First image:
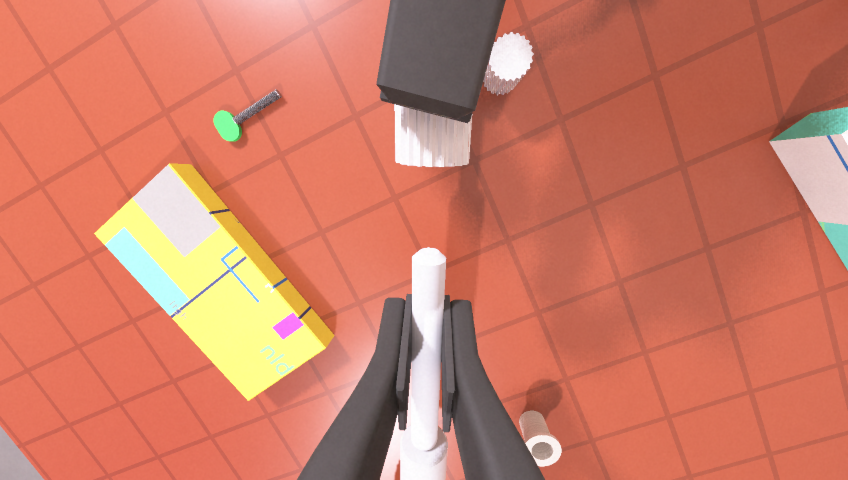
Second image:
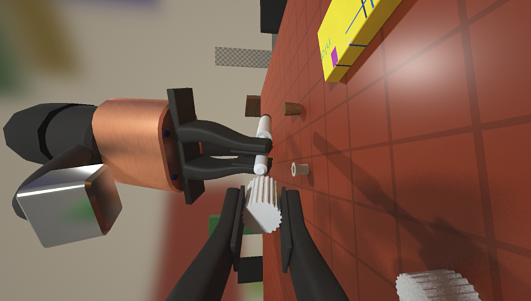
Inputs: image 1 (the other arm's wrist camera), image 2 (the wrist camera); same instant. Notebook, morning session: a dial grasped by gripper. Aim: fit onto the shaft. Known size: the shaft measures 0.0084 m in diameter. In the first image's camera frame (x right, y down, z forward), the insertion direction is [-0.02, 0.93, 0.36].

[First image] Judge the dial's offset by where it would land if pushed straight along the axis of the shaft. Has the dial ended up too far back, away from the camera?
Yes
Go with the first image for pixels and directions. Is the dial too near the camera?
No
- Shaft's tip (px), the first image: (429, 251)
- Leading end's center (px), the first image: (432, 162)
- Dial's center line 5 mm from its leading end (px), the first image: (432, 138)
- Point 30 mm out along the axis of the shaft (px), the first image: (433, 118)
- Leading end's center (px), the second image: (263, 189)
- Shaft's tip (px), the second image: (260, 171)
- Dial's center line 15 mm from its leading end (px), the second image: (262, 208)
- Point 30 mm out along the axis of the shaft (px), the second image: (257, 200)
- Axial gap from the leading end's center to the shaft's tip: 20.9 mm
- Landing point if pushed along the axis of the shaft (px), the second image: (264, 171)
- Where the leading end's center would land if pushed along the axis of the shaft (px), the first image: (429, 247)
